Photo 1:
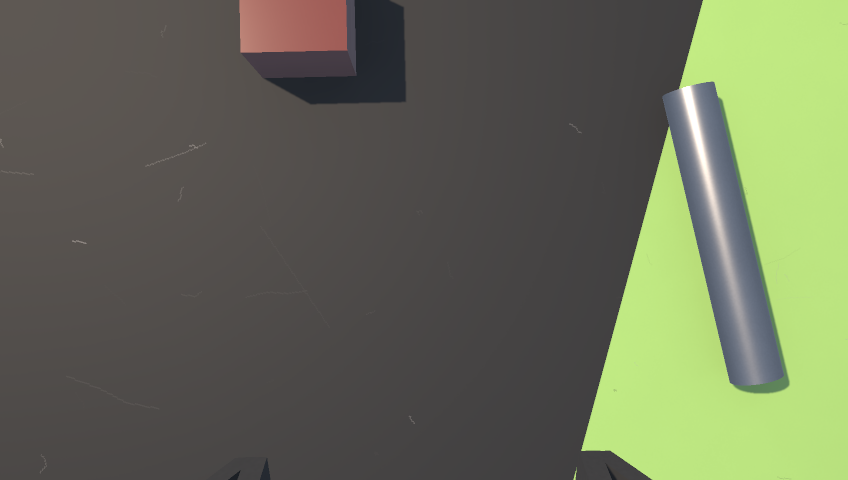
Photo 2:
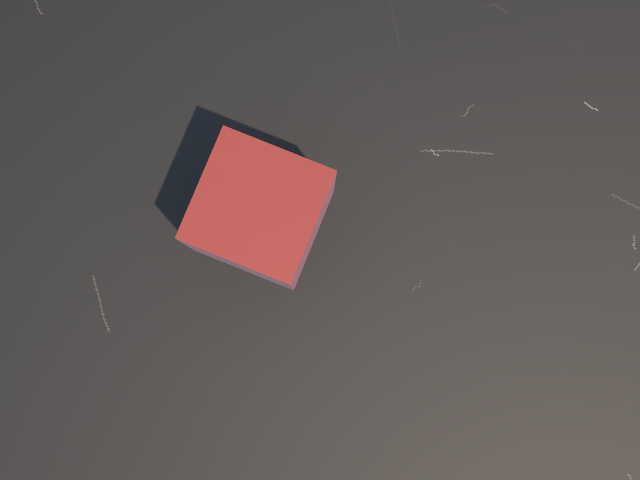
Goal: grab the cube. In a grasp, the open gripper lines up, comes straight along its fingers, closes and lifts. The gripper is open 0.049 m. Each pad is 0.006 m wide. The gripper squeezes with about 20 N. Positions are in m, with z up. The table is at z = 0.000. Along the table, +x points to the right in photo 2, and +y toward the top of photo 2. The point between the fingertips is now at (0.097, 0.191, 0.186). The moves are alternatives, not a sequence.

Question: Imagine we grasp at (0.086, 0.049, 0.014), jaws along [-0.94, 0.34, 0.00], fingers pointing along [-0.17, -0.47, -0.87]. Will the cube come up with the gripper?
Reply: Yes

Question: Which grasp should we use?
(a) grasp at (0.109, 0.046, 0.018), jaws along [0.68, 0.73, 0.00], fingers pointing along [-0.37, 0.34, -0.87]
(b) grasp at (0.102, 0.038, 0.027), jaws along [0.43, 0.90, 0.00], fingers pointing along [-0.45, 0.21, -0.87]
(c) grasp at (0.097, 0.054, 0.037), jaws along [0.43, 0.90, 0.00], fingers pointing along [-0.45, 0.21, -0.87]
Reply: (c)

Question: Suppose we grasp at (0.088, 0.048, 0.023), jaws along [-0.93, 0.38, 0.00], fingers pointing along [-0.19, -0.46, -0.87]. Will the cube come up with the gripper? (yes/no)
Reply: yes

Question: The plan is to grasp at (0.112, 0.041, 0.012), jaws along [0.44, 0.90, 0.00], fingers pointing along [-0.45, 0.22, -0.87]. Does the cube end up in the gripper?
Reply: No

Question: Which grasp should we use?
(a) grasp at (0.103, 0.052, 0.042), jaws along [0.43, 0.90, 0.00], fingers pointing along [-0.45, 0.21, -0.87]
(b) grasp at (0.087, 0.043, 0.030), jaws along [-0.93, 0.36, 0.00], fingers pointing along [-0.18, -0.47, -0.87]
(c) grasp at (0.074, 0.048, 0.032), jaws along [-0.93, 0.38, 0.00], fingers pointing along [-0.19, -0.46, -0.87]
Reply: (b)

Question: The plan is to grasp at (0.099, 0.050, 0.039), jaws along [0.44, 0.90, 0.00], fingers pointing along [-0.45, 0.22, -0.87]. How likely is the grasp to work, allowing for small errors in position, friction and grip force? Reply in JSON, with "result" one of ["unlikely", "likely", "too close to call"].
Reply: {"result": "too close to call"}

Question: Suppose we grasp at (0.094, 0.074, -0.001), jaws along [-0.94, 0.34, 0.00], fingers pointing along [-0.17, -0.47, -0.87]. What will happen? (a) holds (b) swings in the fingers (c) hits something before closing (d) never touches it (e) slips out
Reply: c
